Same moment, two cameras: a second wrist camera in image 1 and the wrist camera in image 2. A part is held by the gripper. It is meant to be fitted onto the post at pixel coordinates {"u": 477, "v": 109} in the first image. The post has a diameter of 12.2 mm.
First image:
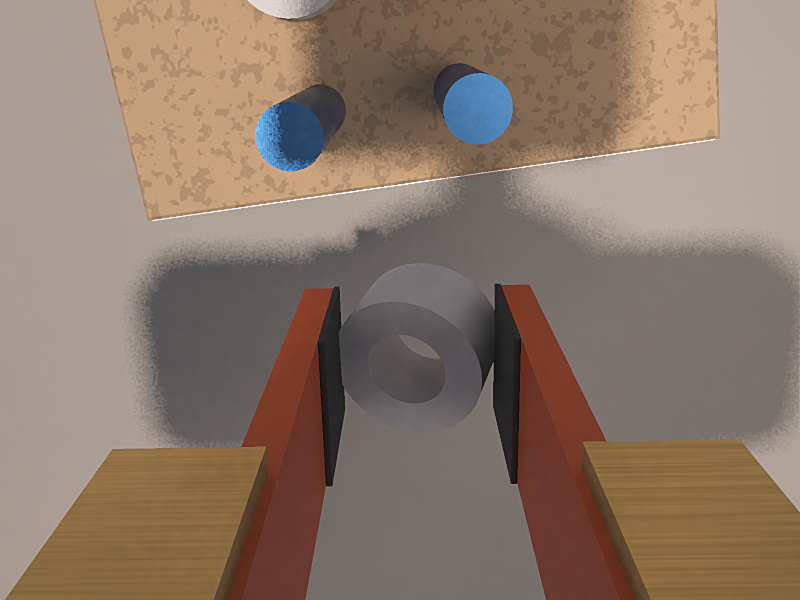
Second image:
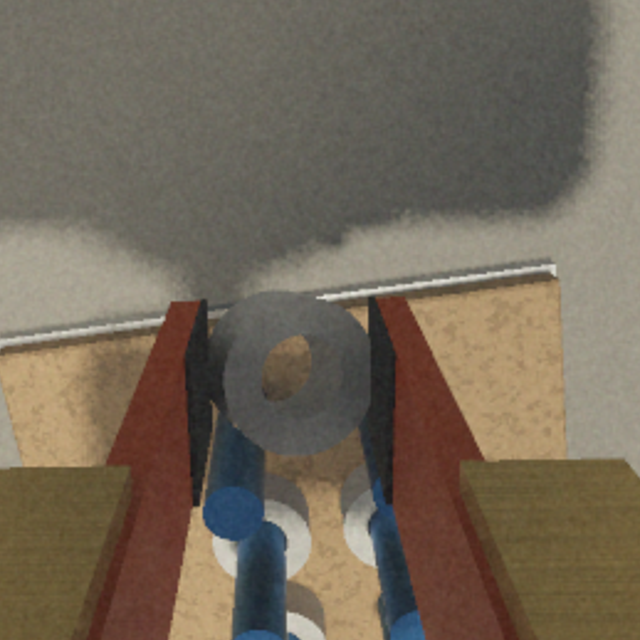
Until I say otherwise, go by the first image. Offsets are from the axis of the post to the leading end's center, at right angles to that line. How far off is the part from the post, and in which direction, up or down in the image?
37 mm down
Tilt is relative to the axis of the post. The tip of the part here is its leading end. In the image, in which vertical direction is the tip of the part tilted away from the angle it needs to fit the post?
Up
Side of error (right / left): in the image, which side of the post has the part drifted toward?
Left
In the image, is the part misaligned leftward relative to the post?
Yes
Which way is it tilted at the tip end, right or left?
right
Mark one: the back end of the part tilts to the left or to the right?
left
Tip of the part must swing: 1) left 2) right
1
